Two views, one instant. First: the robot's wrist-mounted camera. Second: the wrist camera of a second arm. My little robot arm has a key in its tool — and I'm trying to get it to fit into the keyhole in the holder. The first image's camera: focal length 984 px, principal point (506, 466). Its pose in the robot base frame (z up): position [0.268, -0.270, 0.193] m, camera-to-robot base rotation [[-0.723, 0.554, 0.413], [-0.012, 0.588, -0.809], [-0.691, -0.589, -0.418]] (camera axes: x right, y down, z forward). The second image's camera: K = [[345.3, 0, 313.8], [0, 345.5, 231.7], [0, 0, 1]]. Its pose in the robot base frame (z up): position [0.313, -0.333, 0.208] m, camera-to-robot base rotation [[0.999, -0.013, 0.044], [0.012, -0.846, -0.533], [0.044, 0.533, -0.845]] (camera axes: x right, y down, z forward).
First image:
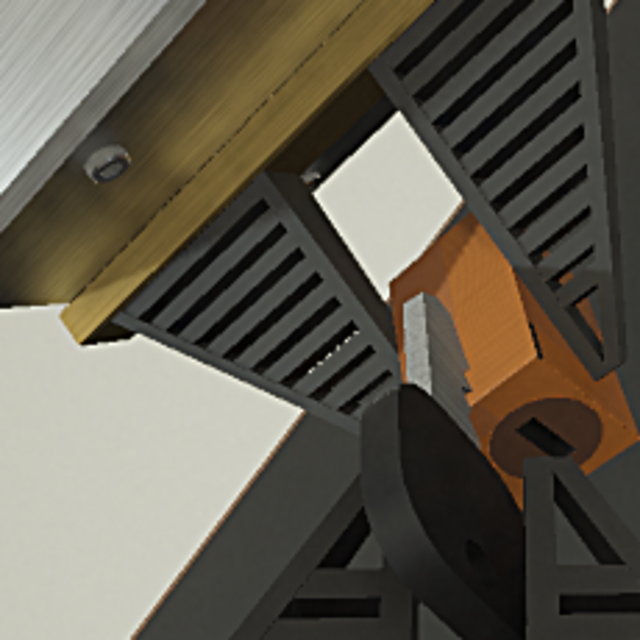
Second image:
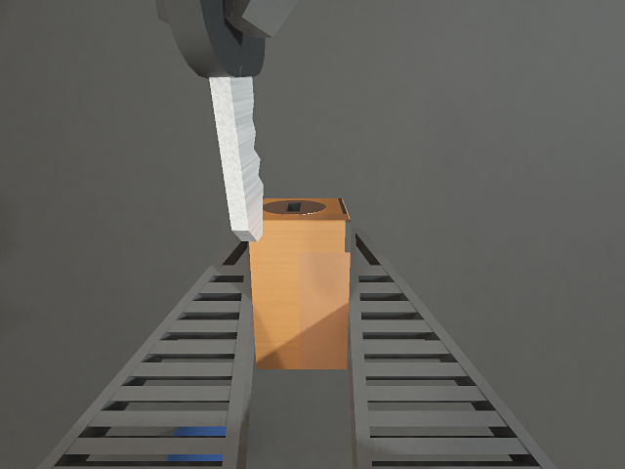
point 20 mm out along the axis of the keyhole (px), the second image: (291, 108)
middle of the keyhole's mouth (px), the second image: (293, 206)
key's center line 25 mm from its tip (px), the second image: (228, 43)
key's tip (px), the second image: (252, 237)
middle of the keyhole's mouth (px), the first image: (546, 440)
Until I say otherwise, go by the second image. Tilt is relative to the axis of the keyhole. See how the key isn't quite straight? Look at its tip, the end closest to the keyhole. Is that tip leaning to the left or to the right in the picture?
Right
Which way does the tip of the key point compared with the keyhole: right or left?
Right
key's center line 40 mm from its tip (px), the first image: (464, 604)
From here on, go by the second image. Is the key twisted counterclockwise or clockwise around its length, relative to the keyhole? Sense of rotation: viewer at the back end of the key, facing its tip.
clockwise
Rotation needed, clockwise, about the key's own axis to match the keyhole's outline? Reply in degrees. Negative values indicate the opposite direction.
-9
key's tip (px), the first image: (434, 311)
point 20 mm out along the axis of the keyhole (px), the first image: (583, 572)
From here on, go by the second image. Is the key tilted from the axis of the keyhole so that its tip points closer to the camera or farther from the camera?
farther
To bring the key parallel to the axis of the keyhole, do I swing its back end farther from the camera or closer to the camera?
farther
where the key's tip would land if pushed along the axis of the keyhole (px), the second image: (252, 244)
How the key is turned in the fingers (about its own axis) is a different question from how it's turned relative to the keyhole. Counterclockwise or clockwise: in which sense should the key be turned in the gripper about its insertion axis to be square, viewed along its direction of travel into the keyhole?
Clockwise
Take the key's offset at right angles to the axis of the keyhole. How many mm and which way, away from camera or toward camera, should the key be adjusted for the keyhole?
24.0 mm away from the camera.
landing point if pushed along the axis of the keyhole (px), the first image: (433, 305)
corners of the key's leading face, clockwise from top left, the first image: (418, 309), (437, 297), (450, 313), (431, 325)
